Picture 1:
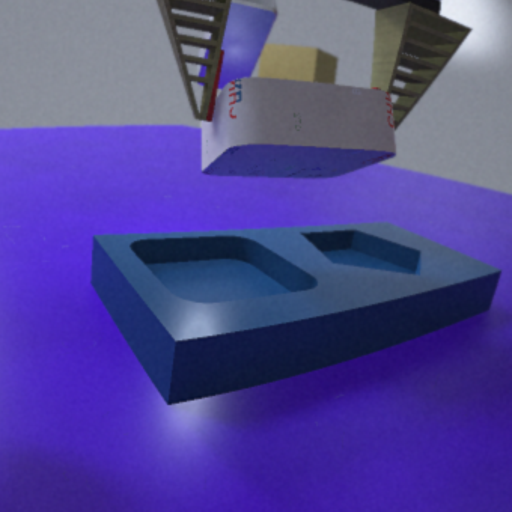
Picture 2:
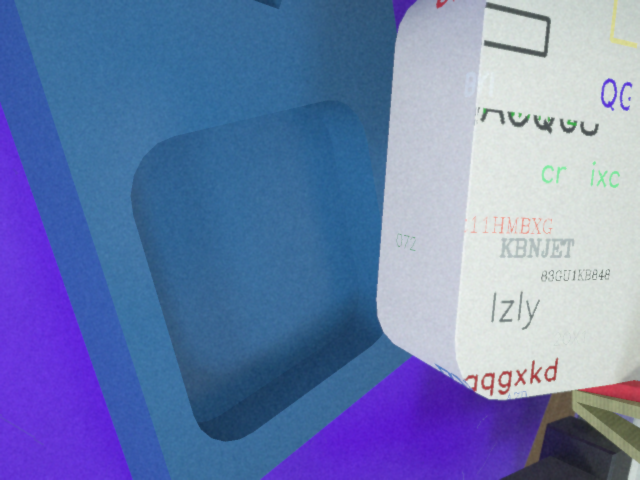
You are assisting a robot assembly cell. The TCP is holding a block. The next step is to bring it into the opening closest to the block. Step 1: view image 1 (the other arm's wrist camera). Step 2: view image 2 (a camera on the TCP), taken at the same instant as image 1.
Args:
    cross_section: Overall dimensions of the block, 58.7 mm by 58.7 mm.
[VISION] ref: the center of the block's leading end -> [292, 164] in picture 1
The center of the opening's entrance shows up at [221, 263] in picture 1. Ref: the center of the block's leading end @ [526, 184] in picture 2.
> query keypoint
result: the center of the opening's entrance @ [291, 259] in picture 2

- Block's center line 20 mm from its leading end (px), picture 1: [290, 111]
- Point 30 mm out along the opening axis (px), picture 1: [231, 191]
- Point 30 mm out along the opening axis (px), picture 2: [400, 275]
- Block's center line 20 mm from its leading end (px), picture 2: [629, 189]
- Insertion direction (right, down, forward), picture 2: [-0.70, -0.06, 0.71]
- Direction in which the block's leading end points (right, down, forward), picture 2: [-0.40, -0.12, 0.91]
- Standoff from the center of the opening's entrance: 45.0 mm
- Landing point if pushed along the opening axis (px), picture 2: [344, 185]
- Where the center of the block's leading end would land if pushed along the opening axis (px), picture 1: [272, 281]
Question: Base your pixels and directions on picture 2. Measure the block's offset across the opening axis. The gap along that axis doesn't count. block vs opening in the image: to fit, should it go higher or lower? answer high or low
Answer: low
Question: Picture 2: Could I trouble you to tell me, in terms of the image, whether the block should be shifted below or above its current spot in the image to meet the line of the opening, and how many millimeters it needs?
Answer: Below, 17.7 mm
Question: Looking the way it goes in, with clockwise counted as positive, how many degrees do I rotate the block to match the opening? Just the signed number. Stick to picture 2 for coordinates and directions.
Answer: -17.8
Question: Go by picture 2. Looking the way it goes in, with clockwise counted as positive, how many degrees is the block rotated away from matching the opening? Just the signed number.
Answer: +17.8
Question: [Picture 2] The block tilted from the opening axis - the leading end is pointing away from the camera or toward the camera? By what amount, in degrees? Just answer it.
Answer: Away, 20.5 degrees
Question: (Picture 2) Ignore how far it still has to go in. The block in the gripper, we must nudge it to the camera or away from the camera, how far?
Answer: To the camera, 15.6 mm.
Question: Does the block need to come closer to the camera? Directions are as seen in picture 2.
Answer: Yes.
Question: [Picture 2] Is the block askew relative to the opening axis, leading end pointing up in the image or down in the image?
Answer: Up
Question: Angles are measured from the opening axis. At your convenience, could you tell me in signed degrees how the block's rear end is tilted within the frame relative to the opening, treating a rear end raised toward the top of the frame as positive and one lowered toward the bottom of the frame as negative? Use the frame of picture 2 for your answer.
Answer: -4.3°
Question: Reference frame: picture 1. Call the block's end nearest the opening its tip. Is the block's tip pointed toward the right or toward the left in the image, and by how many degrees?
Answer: Toward the right, 9.5°
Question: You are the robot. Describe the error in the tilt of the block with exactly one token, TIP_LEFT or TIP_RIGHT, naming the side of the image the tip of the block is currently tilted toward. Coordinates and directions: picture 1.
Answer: TIP_RIGHT
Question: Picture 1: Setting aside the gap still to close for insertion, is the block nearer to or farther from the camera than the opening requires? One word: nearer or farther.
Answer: nearer
